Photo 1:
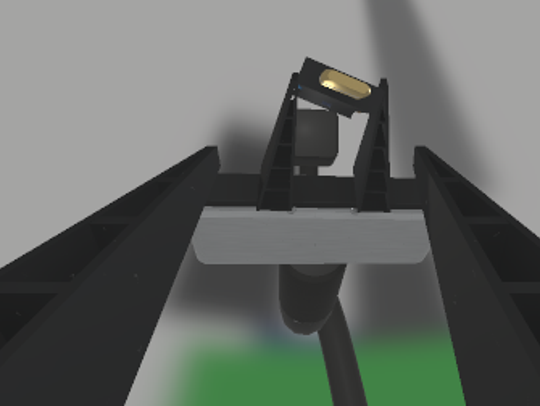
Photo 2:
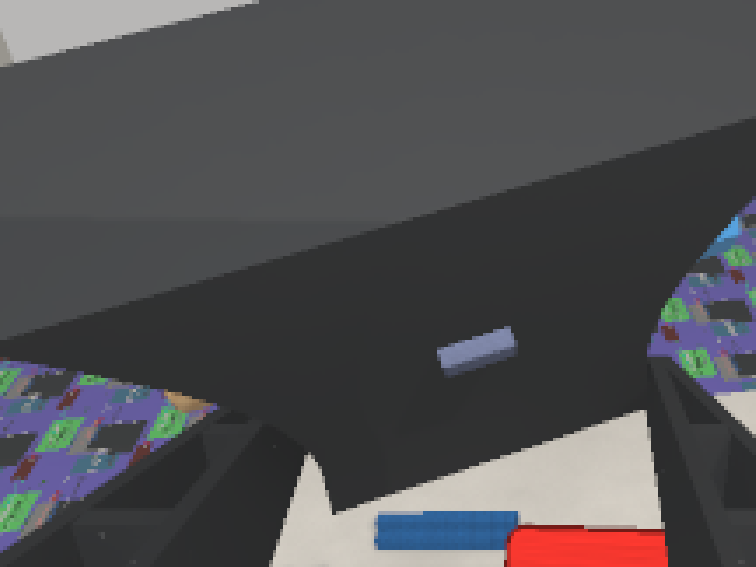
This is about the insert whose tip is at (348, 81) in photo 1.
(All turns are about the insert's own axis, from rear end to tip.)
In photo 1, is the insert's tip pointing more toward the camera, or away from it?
toward
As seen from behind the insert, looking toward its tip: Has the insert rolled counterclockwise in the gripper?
yes
